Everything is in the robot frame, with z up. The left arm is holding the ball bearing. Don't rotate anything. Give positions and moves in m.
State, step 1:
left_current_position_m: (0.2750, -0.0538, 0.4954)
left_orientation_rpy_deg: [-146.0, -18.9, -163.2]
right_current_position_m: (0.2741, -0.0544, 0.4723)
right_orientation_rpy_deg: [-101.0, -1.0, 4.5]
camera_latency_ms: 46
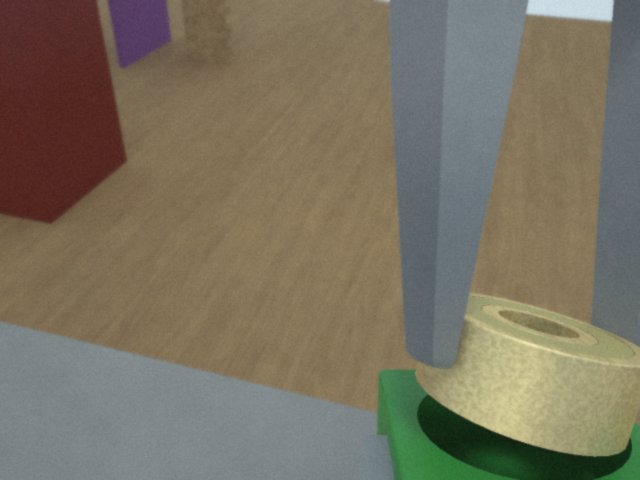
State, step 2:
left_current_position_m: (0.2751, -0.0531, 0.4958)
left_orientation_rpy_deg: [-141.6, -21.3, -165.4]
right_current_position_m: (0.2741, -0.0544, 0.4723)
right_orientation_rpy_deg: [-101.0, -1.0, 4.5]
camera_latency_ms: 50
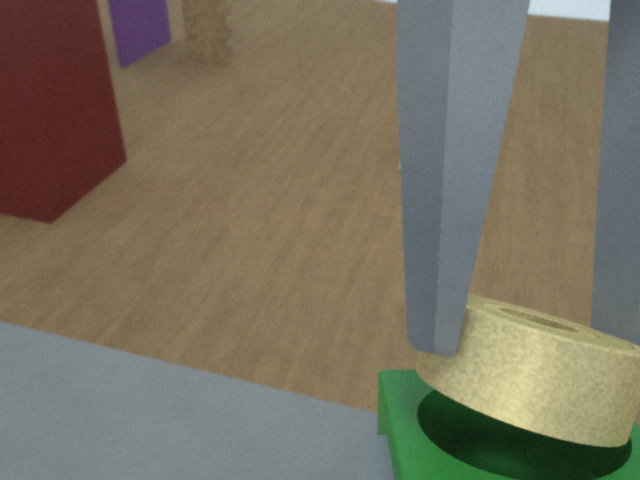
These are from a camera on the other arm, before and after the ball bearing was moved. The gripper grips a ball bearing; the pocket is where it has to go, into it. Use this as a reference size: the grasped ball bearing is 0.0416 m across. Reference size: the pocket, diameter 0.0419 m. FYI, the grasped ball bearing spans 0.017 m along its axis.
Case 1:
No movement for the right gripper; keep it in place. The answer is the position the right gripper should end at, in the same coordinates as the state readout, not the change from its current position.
(0.2741, -0.0544, 0.4723)
